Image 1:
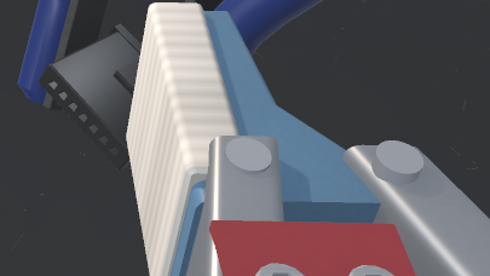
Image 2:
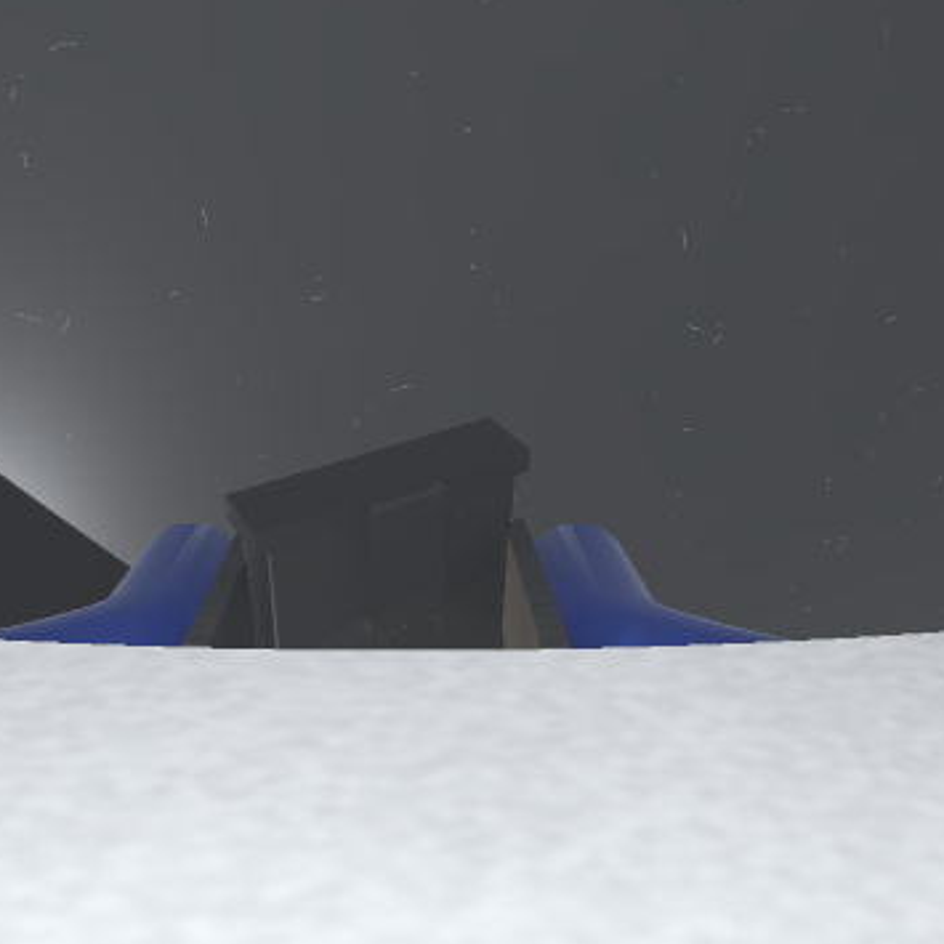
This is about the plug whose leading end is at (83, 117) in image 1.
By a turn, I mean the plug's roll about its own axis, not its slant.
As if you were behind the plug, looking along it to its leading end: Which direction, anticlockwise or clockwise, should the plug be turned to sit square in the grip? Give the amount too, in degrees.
30° clockwise
